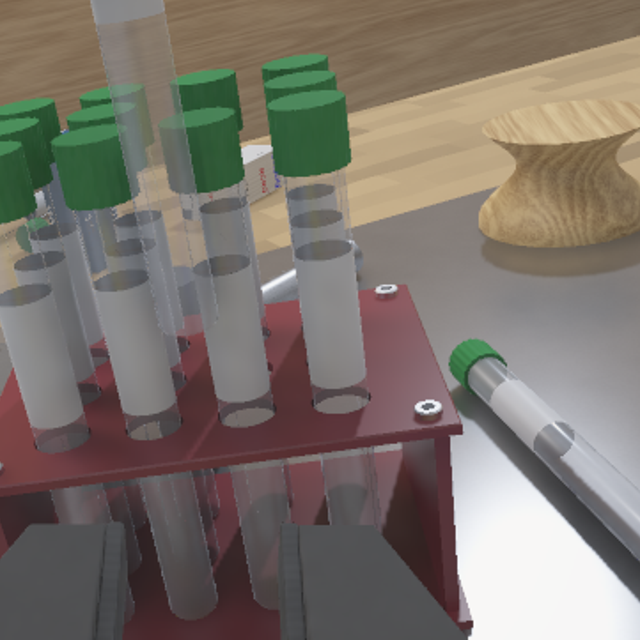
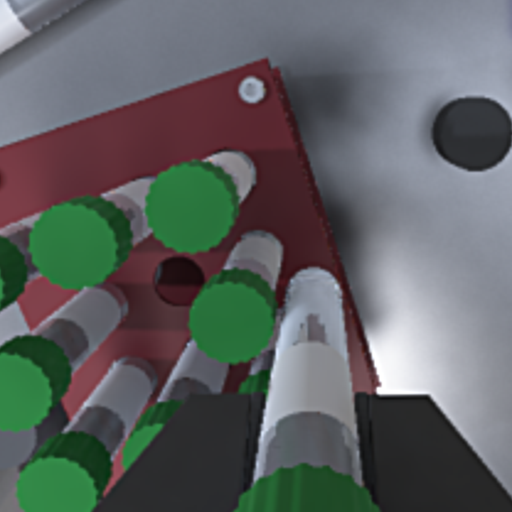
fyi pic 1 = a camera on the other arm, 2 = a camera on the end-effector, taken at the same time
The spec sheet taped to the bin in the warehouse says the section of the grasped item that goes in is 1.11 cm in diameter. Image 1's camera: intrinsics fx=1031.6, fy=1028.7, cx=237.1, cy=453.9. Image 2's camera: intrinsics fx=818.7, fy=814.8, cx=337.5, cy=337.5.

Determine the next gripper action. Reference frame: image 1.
Shift the grasped item 9.4 mm to the right and 30.0 mm away from the viewer. Then slide it straight in.
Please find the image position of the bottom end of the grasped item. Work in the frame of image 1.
[189, 324]
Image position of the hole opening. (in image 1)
[246, 371]
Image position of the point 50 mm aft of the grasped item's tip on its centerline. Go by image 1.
[133, 36]
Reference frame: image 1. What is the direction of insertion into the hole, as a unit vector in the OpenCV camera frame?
[0.15, 0.85, 0.50]
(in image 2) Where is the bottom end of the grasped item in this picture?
[313, 294]
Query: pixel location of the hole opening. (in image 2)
[179, 281]
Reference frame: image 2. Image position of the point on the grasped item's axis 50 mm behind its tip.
[311, 372]
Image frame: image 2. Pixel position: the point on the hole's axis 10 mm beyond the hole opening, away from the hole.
[171, 291]
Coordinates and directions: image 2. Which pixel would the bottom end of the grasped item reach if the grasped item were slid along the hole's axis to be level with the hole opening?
[314, 269]
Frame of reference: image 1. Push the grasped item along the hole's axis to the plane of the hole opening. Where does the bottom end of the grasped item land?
[212, 444]
